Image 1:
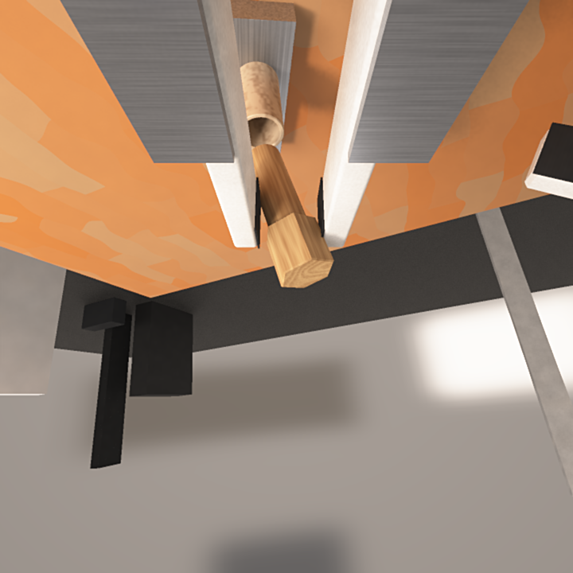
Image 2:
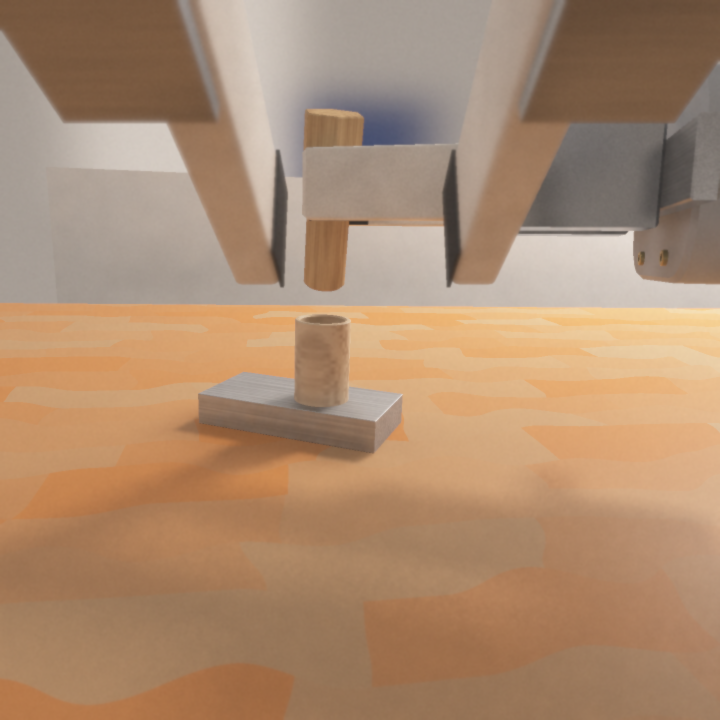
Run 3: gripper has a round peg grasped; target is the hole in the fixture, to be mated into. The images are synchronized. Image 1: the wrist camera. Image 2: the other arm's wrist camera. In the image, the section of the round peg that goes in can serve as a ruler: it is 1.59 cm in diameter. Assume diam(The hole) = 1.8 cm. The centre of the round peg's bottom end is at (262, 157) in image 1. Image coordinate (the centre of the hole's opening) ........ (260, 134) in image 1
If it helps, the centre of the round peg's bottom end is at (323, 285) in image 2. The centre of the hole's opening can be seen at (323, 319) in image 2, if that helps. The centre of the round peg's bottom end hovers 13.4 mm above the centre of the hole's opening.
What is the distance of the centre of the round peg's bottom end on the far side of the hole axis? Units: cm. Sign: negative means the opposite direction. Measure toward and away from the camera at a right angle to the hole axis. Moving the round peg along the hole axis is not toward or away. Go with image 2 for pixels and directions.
0.00
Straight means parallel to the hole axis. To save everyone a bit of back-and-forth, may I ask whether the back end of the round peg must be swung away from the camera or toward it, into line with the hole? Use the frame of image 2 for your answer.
Away
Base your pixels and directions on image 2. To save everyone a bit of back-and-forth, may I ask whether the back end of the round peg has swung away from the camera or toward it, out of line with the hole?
Toward
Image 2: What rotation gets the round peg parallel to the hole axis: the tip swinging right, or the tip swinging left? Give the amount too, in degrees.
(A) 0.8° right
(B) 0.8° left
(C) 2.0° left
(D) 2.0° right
D
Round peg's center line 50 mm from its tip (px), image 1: (296, 246)
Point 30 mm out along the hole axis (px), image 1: (264, 187)
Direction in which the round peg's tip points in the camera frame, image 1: [-0.29, -0.86, 0.42]
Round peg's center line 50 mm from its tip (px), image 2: (331, 152)
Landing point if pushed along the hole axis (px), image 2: (323, 319)
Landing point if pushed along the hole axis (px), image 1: (260, 134)
